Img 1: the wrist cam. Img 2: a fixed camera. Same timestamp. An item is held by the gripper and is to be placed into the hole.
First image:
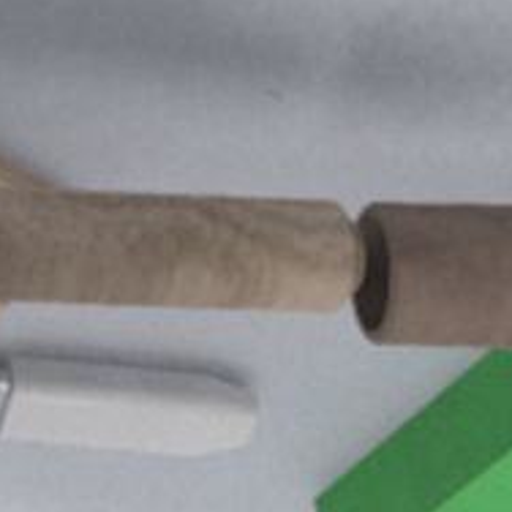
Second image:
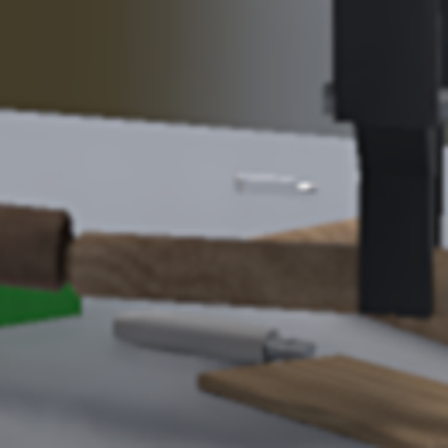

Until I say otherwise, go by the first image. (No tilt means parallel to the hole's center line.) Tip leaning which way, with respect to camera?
Away from the camera.
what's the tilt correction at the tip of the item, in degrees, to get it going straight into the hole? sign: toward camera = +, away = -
+7°
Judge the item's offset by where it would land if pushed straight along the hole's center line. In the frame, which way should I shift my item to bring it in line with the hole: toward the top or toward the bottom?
bottom
